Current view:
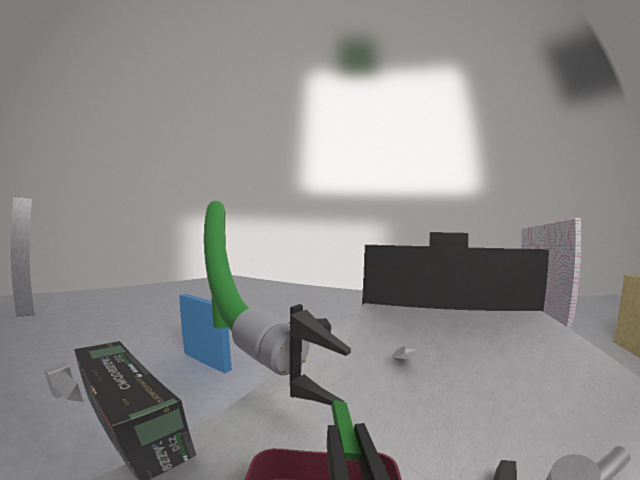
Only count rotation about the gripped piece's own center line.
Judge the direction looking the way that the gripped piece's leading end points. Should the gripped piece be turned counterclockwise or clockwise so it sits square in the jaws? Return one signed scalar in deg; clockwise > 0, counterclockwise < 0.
-16
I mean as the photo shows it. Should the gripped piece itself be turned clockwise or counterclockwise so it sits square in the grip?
Counterclockwise
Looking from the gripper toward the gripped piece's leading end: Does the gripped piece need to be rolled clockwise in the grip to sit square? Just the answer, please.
No
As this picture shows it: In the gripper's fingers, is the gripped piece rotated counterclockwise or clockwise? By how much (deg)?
Clockwise, 16 deg
